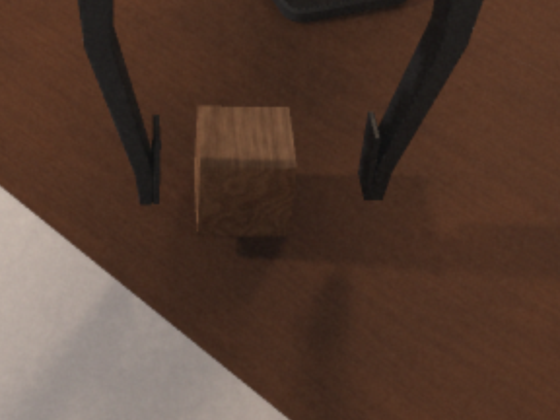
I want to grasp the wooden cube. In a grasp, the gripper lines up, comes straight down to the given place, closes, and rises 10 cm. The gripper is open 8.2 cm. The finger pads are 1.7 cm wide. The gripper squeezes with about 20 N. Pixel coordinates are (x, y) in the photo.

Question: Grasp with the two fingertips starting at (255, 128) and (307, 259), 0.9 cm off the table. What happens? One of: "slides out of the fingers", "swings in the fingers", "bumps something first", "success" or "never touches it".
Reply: success
